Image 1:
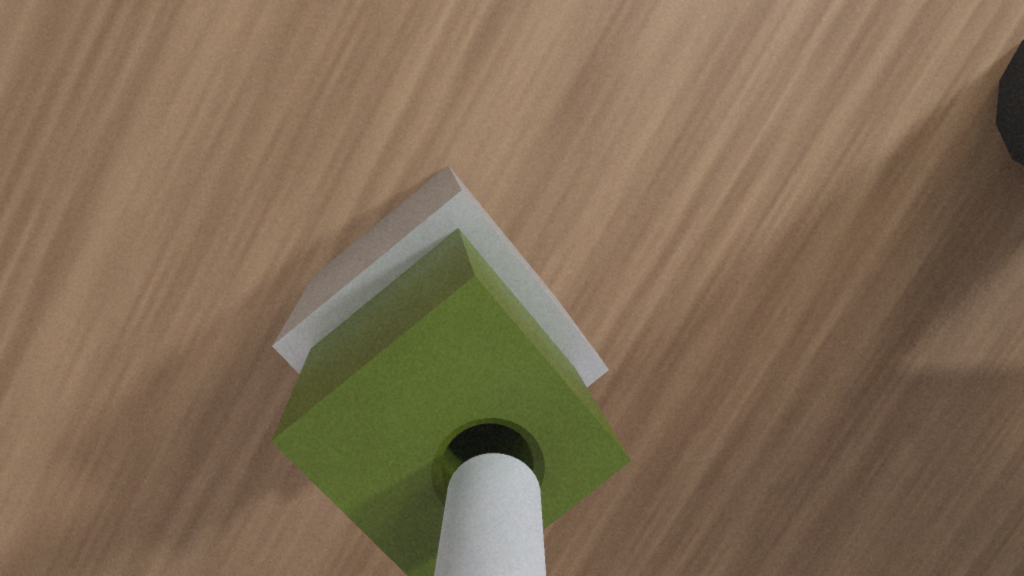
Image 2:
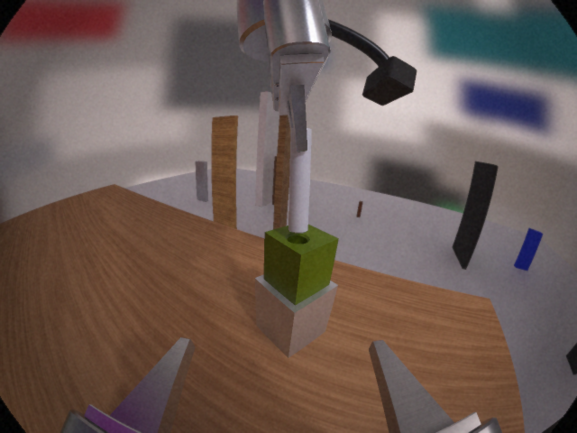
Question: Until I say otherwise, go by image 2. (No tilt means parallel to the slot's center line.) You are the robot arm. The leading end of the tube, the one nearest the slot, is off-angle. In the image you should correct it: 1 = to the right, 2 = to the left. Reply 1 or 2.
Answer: 2
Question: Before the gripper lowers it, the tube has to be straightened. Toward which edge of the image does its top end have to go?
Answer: Right
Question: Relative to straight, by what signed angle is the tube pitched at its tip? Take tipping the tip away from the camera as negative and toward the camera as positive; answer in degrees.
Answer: +7°
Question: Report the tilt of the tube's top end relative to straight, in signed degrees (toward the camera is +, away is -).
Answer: -7°
